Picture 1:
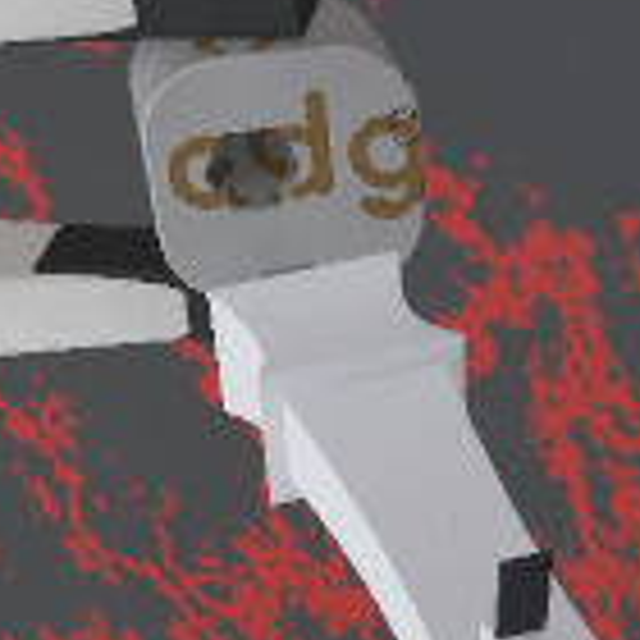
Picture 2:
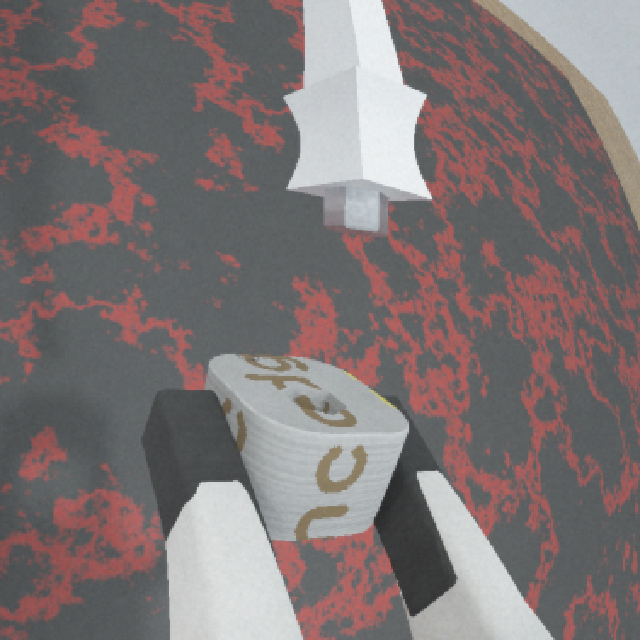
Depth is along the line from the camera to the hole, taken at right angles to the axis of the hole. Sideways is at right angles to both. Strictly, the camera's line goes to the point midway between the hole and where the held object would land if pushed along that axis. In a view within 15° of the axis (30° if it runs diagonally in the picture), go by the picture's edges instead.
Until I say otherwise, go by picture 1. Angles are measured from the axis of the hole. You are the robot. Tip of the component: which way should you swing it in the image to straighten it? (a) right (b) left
a
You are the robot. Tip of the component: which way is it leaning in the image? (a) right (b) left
b
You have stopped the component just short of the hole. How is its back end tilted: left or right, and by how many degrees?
Right, 9.3°
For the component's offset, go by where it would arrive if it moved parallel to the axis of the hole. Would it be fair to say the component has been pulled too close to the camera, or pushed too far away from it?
pushed
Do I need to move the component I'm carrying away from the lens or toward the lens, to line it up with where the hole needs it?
I need to move it toward the lens.
